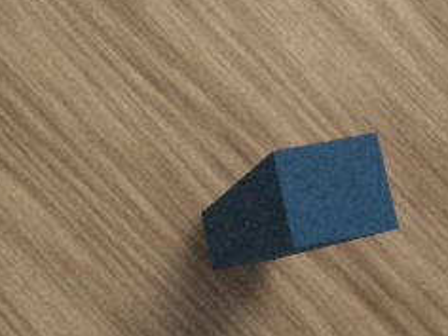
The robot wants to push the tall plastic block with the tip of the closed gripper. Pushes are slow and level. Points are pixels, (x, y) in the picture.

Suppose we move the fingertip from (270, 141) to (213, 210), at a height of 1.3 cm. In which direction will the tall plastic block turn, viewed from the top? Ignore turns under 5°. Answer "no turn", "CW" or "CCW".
CCW
